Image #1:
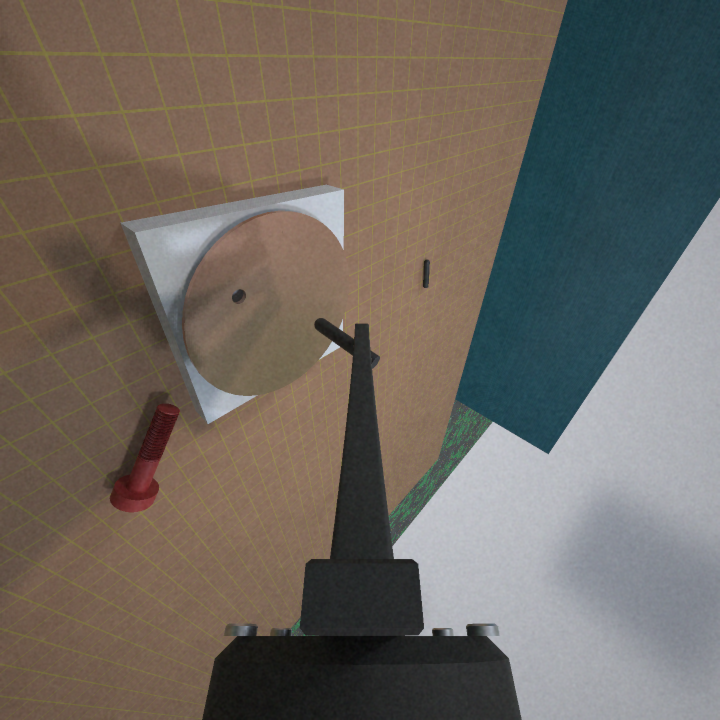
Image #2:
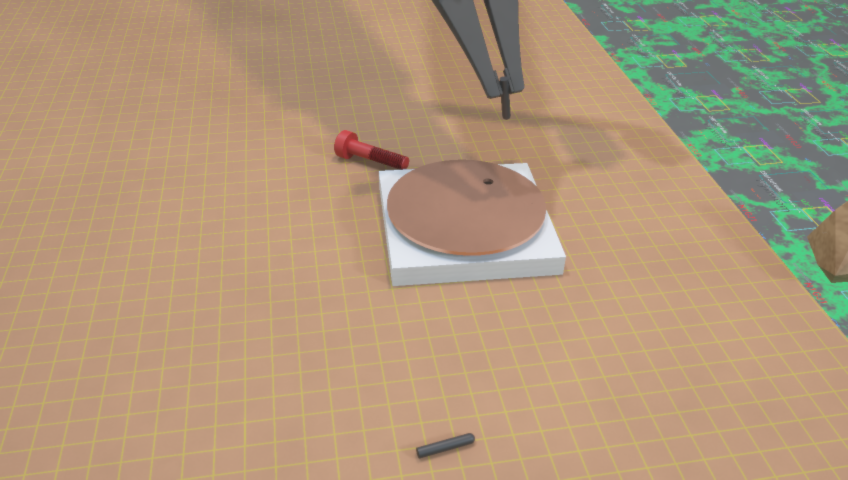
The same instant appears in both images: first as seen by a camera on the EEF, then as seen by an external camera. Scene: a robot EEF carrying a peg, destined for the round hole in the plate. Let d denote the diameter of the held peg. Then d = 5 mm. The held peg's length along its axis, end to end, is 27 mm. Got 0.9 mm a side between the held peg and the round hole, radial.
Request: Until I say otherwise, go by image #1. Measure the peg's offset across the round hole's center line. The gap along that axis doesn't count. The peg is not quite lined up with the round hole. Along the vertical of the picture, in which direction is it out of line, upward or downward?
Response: Upward

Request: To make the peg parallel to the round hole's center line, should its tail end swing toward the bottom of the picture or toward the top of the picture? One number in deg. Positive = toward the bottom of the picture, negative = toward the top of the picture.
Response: -3

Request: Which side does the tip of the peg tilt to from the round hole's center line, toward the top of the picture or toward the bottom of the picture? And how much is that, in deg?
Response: Up, 3 deg

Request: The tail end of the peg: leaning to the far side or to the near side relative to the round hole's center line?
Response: Far side

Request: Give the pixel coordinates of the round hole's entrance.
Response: (239, 296)

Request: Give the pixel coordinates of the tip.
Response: (316, 321)

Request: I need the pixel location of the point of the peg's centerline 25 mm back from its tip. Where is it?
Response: (370, 358)

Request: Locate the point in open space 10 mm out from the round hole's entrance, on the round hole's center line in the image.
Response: (252, 305)

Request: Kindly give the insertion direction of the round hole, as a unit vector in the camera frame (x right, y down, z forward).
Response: [-0.73, -0.46, 0.51]

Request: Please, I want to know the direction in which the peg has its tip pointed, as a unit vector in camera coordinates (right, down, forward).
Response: [-0.76, -0.54, 0.36]

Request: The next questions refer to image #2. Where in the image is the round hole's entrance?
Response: (488, 181)

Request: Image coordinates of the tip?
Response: (506, 119)

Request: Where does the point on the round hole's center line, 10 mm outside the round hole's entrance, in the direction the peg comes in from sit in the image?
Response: (489, 167)

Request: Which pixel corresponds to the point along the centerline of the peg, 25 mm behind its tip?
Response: (504, 82)

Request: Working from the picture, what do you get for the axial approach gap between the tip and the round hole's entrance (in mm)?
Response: 46.0 mm

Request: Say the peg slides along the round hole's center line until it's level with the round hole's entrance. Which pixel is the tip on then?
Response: (500, 184)

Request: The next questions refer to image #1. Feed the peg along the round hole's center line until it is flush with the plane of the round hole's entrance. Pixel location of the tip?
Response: (244, 278)

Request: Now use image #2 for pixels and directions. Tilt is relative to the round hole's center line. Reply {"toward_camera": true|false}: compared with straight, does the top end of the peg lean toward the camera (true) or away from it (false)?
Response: {"toward_camera": true}

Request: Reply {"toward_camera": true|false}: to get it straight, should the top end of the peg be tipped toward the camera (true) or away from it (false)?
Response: {"toward_camera": false}

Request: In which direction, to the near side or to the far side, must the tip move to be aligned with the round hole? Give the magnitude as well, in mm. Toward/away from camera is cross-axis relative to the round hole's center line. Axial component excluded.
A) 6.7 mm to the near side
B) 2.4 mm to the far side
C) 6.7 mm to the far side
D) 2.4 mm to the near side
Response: B

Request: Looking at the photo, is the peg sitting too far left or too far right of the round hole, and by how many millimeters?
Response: Too far right, 7.9 mm
